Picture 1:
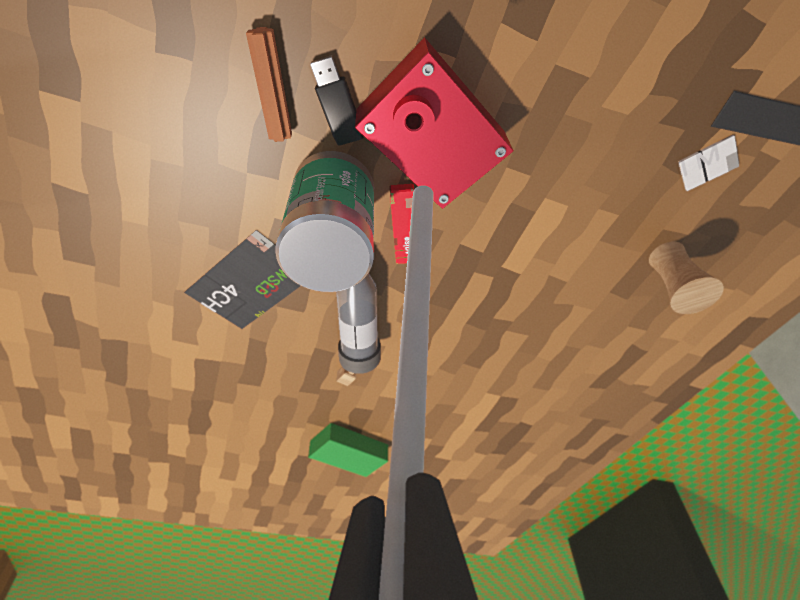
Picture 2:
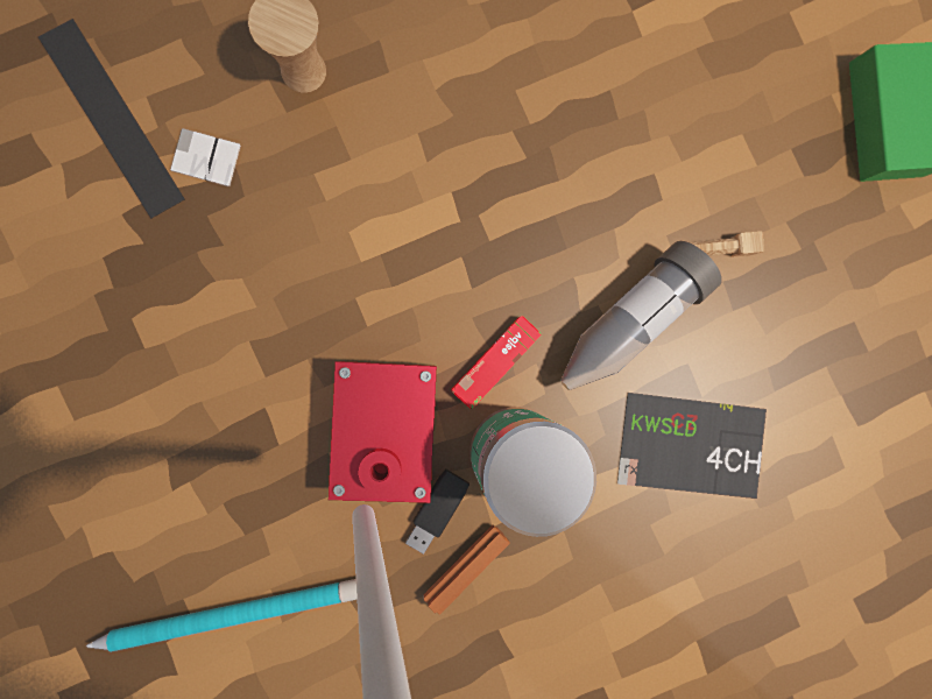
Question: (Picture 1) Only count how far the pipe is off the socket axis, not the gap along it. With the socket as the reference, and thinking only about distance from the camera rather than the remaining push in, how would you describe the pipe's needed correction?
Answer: Further from the camera
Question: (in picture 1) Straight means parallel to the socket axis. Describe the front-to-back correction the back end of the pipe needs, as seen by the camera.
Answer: Leaning toward the camera
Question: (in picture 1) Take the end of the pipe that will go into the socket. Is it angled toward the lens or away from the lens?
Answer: Toward the lens
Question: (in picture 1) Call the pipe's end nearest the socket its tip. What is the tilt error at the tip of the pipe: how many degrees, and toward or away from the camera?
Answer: 5° toward the camera
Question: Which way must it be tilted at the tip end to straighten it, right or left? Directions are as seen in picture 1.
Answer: left
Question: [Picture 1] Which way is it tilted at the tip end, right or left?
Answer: right
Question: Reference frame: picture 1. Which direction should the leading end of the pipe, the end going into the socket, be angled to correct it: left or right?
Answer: left
